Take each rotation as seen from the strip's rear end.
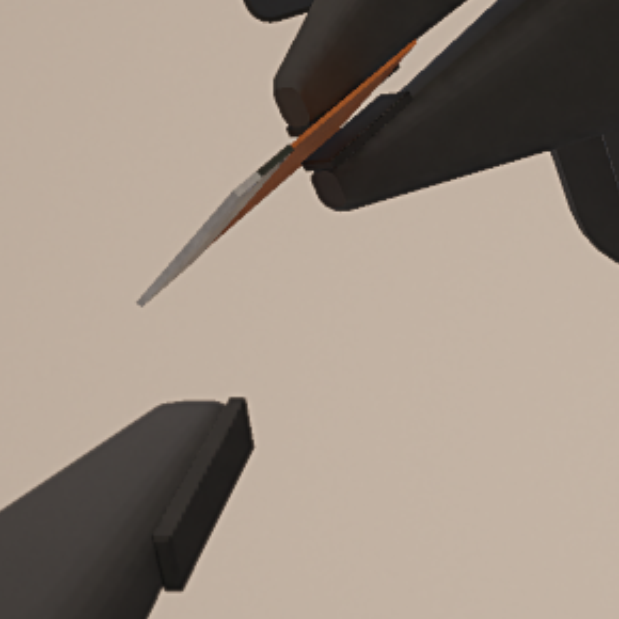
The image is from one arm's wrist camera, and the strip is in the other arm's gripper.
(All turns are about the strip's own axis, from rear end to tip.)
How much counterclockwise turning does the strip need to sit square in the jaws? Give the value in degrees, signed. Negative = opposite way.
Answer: 31
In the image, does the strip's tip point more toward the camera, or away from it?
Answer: toward
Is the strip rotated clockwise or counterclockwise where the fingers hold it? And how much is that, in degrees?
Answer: 31° clockwise
